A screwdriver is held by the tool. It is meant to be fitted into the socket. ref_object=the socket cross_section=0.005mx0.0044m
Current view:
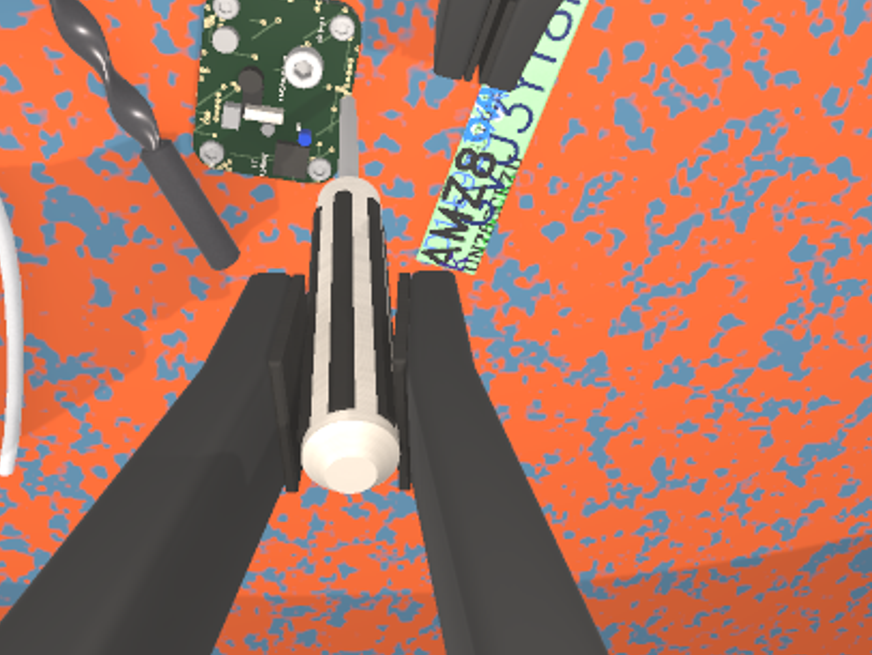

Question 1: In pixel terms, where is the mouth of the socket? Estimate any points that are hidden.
(303, 70)
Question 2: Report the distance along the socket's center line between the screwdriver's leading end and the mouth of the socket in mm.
8.9 mm
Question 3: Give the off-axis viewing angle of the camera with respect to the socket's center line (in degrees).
17 deg
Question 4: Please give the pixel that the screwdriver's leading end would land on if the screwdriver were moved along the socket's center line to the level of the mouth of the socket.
(348, 92)
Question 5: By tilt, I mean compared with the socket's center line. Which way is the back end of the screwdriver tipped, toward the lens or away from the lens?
Away from the lens
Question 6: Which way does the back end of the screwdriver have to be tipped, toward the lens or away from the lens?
Toward the lens
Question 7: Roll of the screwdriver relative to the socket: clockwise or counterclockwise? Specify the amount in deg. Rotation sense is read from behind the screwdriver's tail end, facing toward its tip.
Unclear from this view: probably between 2 deg clockwise and 29 deg counterclockwise. A closer look or another angle would help.
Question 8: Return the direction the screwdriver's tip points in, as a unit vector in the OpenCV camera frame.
[-0.10, -0.49, 0.87]
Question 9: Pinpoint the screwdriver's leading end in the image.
(348, 102)
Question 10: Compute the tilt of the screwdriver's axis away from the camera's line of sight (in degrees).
22 deg
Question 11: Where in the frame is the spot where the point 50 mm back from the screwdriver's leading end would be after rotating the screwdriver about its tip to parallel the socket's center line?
(347, 181)
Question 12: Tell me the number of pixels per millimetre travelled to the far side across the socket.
3.7
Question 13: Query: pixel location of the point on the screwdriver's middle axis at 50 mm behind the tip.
(348, 193)
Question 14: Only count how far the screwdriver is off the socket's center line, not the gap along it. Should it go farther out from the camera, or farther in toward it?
Farther in toward the camera, 4.4 mm.
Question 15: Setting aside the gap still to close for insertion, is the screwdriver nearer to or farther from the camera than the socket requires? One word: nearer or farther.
farther
